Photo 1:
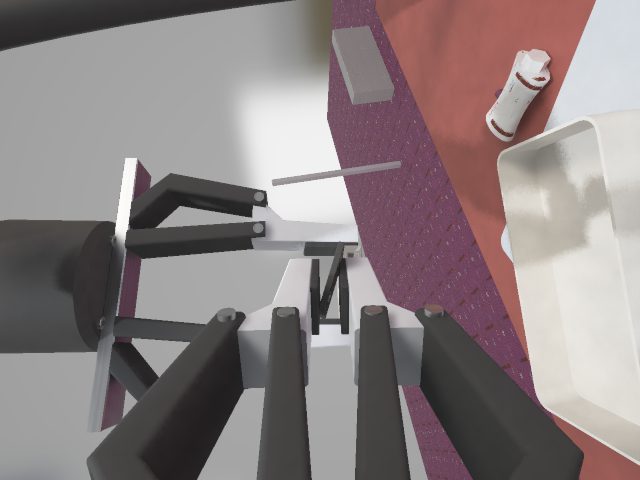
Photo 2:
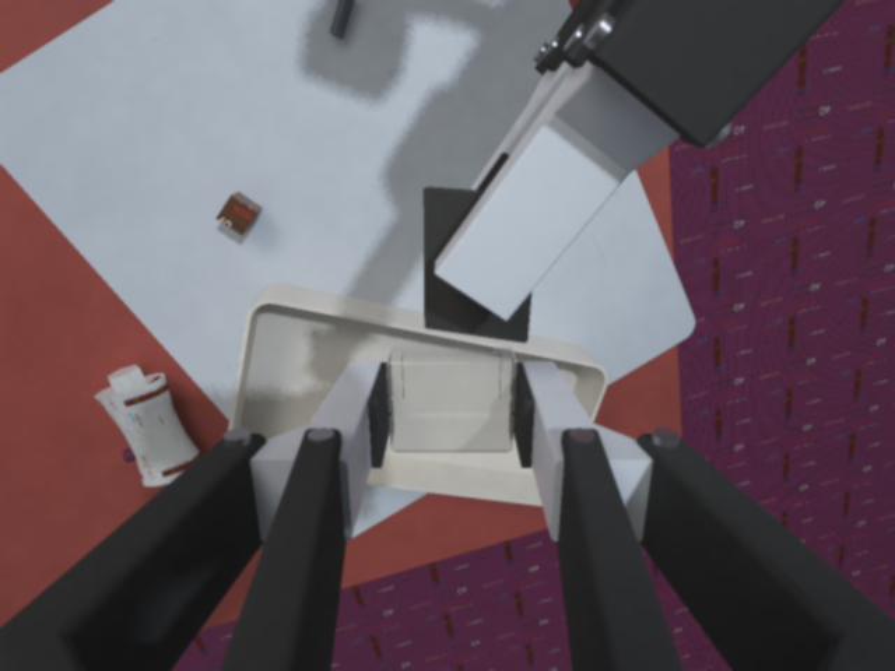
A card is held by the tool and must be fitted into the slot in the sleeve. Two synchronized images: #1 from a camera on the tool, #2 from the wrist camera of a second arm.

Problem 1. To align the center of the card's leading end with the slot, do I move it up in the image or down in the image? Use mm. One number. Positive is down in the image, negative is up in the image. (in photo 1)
-6

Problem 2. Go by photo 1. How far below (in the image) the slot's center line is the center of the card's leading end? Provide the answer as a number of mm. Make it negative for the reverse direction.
+6

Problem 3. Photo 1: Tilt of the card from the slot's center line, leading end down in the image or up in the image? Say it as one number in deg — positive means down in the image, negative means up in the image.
-1

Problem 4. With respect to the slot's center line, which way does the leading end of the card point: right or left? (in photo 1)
Right

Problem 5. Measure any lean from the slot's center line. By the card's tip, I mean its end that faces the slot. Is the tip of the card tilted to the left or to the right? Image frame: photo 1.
The tip is tilted to the right.

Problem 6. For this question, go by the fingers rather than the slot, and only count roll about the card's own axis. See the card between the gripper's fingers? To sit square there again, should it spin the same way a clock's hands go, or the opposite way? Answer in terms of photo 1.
It should spin the opposite way to a clock's hands, by 18°.

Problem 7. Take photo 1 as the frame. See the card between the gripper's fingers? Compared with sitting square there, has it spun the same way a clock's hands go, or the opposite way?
It has spun the same way as a clock's hands, by 18°.

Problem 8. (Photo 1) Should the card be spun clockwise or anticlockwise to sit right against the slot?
anticlockwise
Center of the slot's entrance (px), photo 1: x=351, y=280
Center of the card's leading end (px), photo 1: x=331, y=289
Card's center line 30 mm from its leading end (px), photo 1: x=331, y=276
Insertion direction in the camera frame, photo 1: [-0.02, 0.28, 0.96]
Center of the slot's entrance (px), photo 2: x=451, y=354
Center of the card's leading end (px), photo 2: x=475, y=334
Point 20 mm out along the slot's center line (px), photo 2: x=451, y=277
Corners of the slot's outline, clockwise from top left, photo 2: x=402, y=352, x=500, y=352, x=501, y=356, x=401, y=356
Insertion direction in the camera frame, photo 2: [0.00, 0.92, 0.39]
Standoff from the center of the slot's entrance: 9 mm
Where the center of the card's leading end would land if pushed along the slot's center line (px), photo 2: x=474, y=371
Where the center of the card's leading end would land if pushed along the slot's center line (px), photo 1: x=330, y=293
